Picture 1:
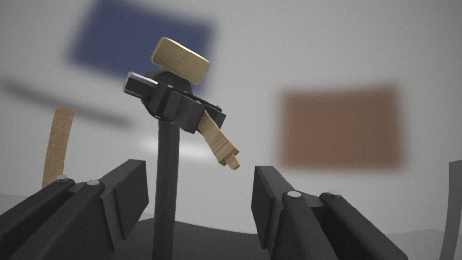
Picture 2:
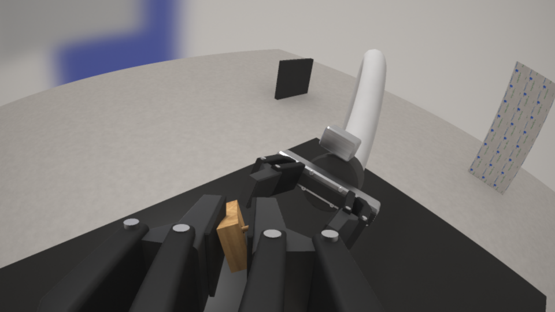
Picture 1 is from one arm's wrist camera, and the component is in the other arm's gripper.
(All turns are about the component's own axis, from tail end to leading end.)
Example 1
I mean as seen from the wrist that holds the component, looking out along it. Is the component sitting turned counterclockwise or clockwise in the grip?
Counterclockwise

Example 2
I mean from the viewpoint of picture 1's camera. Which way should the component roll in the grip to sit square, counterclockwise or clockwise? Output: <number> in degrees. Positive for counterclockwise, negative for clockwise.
18

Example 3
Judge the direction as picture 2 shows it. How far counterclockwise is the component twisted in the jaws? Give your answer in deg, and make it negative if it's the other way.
18

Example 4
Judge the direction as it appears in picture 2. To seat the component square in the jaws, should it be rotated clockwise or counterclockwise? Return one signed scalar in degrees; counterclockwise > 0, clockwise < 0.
-18
